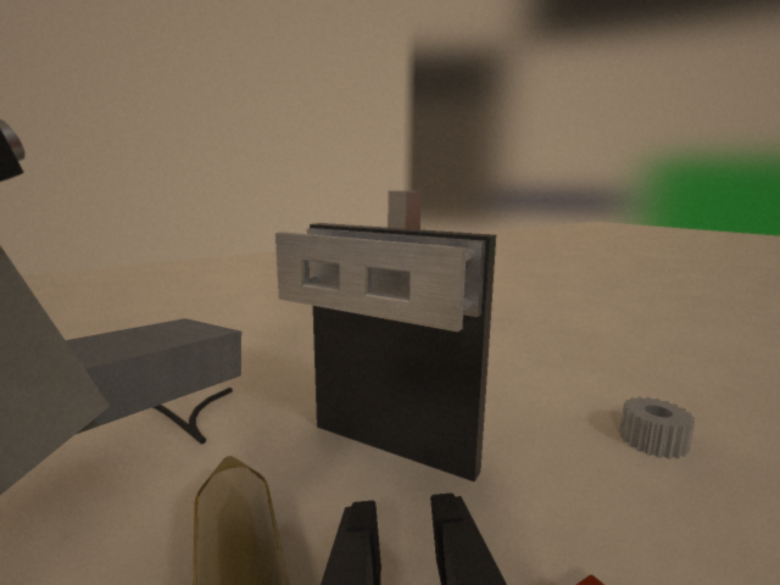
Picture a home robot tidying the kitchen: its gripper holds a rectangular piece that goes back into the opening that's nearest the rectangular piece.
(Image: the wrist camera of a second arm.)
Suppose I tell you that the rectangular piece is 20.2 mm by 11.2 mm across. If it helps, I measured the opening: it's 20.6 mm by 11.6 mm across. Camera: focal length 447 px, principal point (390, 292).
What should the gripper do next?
Swing the rectangular piece's rear end 5° down in the image and 4° farther from the camera, pivoting on its tip. Move the rectangular piece 1.0 mm down in the image and 2.3 mm farther from the camera. Then slide it straight in.

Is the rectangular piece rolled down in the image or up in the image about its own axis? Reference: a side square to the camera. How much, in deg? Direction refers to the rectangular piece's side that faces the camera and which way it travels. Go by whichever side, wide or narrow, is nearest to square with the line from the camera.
Down, 20°
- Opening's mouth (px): (386, 284)
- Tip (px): (212, 346)
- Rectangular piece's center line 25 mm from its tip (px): (111, 372)
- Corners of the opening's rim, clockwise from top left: (366, 268), (408, 273), (407, 300), (366, 294)
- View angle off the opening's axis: 33°
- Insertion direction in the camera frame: [0.50, -0.21, 0.84]
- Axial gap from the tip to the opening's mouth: 89.6 mm
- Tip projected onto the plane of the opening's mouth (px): (389, 280)
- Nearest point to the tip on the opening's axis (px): (208, 351)
